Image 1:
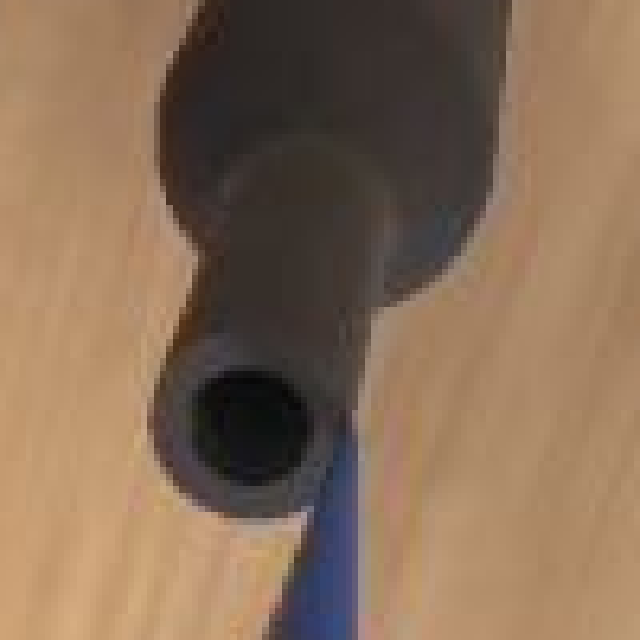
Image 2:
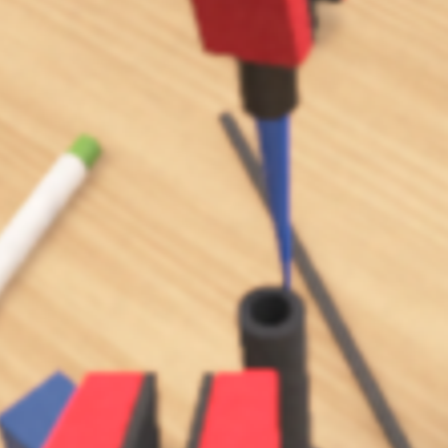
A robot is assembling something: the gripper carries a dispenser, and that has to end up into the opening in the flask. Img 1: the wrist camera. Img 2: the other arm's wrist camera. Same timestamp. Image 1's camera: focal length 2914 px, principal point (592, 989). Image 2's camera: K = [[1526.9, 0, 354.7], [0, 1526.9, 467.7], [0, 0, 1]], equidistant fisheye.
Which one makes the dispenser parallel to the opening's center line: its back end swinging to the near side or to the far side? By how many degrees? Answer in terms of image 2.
near side, 1 degree
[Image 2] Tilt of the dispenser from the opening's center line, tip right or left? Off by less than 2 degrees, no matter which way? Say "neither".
neither
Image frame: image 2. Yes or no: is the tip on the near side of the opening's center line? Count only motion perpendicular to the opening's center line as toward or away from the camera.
no
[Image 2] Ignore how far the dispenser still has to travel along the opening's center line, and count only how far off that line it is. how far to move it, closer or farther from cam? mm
closer, 7 mm
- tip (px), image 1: (349, 437)
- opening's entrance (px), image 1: (249, 427)
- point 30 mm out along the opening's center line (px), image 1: (207, 581)
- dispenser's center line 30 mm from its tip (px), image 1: (322, 582)
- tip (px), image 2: (287, 286)
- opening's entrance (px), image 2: (270, 310)
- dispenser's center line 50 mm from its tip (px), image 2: (271, 122)
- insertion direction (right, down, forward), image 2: [0.01, 0.57, 0.82]
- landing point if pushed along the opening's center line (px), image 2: (287, 286)
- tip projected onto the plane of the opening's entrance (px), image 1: (349, 437)
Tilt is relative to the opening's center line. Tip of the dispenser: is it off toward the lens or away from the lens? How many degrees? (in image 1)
Away from the lens, 2°
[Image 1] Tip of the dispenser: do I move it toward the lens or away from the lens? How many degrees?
Toward the lens, 2°
